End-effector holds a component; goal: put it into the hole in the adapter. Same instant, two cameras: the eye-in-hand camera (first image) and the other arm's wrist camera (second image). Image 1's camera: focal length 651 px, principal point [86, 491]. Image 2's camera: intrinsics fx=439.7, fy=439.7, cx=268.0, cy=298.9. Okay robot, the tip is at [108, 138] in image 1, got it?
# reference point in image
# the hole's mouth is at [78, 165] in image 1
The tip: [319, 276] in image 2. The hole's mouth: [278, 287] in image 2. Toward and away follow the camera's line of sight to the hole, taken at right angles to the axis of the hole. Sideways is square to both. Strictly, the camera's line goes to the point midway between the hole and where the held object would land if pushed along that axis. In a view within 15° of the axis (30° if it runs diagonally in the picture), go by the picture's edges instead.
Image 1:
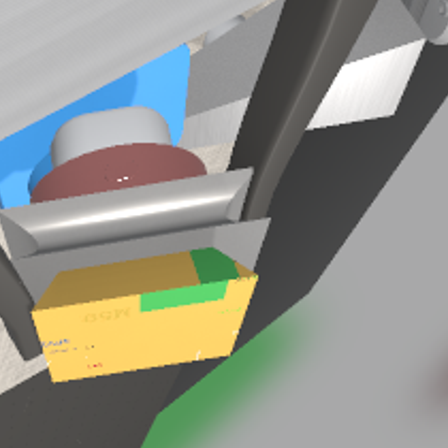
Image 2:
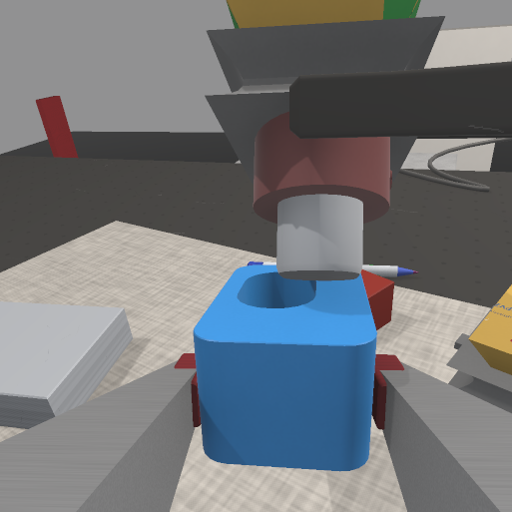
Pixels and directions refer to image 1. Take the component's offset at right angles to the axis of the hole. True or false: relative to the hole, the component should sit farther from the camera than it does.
True
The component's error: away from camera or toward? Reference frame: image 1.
Toward the camera.
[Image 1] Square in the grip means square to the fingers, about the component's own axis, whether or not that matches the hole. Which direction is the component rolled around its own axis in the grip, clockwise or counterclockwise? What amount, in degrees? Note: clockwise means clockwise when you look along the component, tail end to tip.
0 degrees
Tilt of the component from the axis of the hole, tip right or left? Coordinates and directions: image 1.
Right
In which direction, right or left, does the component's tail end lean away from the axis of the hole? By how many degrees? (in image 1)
Left, 20 degrees
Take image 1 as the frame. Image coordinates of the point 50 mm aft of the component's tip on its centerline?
[138, 311]
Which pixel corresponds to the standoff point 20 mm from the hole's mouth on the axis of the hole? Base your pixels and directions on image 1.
[113, 218]
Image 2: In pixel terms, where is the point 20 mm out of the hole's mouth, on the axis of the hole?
[277, 213]
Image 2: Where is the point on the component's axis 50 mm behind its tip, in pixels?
[322, 78]
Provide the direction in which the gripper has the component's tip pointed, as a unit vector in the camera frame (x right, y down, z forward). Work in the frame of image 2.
[-0.02, 1.00, -0.03]
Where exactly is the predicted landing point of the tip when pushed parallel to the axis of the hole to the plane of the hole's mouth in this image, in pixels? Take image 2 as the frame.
[318, 297]
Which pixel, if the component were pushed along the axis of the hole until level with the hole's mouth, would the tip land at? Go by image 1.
[98, 123]
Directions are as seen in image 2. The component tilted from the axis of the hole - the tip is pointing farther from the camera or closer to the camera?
Closer
